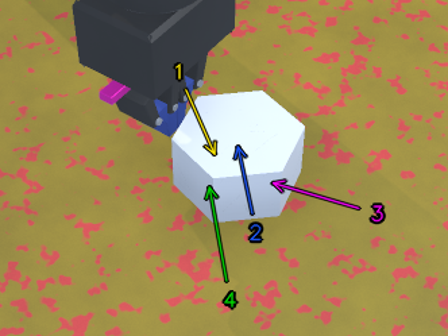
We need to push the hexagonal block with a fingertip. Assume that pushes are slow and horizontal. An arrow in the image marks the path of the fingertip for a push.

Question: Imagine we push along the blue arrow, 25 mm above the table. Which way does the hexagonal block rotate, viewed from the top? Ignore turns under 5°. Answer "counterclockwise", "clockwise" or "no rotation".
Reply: no rotation
